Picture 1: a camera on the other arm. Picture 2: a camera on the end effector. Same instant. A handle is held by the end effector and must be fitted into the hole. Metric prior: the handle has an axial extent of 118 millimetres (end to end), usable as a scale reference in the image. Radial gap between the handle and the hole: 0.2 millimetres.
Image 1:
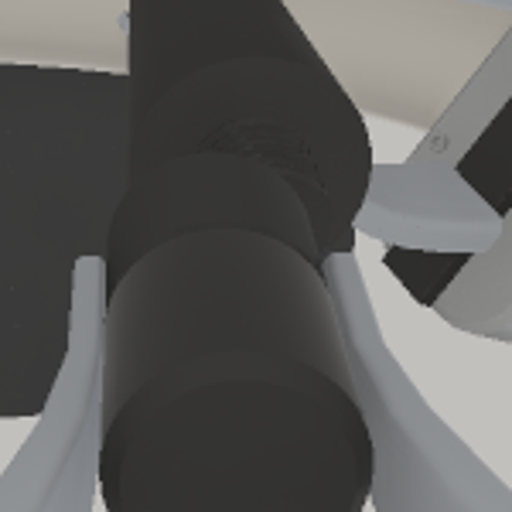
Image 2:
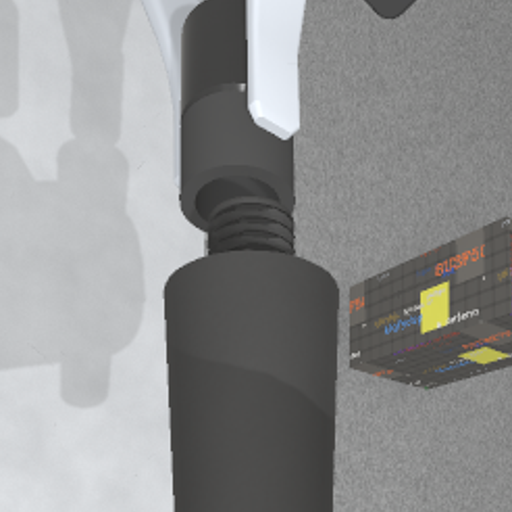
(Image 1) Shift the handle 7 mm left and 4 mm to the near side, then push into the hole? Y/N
No. Tilt the handle's tail end 3 degrees right and 3 degrees to the far side, pivoting on its tip. Then make that move, and guide it straight in.
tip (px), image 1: (268, 229)
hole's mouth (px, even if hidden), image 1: (209, 246)
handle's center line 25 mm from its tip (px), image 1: (240, 137)
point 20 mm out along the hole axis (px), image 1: (200, 169)
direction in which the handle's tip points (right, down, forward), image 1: [0.10, 0.32, -0.94]
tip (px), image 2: (251, 219)
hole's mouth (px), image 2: (237, 204)
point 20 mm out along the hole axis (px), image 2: (238, 297)
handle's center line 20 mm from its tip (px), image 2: (252, 323)
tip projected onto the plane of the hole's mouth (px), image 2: (250, 178)
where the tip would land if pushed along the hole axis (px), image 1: (276, 265)
